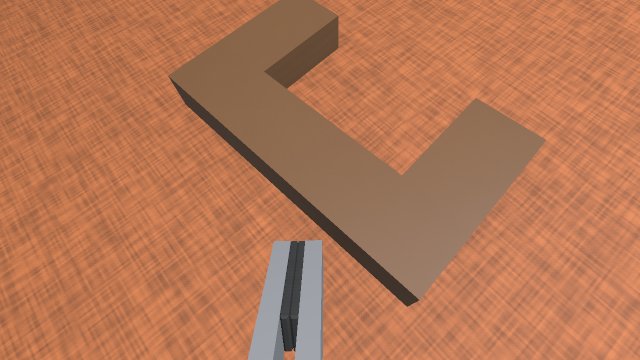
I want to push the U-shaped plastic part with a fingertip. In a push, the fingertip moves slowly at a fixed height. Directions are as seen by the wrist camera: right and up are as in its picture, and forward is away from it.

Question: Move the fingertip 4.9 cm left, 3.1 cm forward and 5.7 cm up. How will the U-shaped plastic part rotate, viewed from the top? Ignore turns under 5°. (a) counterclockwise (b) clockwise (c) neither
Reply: c

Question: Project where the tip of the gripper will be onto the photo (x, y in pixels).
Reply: (179, 94)
